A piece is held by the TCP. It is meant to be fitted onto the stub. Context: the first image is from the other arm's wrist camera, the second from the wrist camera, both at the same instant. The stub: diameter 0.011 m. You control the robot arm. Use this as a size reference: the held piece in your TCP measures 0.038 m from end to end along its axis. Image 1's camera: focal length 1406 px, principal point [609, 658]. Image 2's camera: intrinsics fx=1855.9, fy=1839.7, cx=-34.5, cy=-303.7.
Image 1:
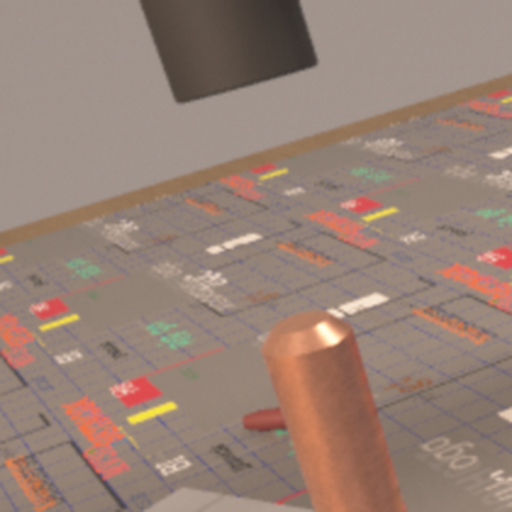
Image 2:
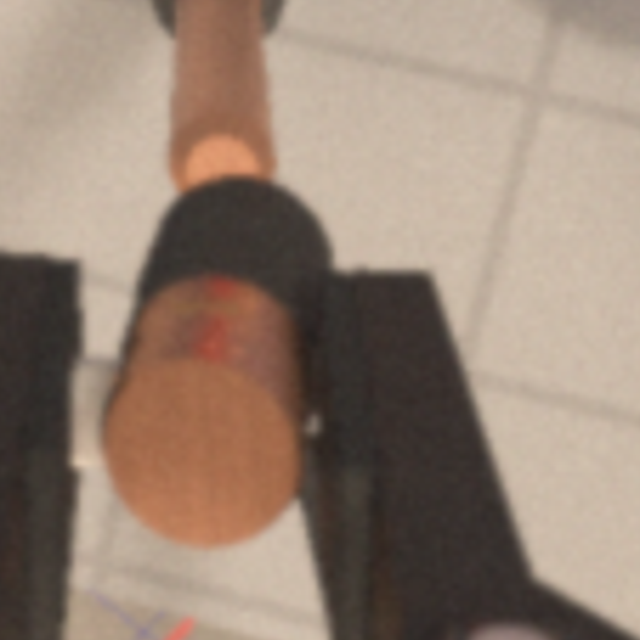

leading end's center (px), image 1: [248, 84]
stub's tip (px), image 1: [301, 321]
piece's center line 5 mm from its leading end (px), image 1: [231, 35]
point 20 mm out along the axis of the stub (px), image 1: [246, 147]
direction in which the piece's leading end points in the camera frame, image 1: [0.24, 0.87, 0.43]
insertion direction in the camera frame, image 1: [0.18, 0.82, 0.54]
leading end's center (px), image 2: [242, 262]
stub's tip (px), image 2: [222, 169]
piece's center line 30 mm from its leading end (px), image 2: [210, 404]
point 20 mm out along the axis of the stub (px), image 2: [223, 251]
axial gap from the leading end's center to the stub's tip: 26.0 mm
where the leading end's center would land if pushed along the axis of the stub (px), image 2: [237, 155]
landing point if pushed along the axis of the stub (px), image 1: [319, 316]
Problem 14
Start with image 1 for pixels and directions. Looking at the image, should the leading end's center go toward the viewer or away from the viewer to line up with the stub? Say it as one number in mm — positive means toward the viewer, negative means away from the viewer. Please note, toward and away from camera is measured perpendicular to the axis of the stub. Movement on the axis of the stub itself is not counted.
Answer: 0.3
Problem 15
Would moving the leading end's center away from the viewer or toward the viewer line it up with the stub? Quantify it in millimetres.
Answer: toward, 0.3 mm
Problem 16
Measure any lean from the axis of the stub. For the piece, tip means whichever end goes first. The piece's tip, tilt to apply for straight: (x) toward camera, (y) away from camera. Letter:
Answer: y
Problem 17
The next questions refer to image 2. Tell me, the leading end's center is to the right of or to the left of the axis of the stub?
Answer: right
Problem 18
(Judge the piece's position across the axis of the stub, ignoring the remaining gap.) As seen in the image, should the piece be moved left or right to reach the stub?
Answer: Left
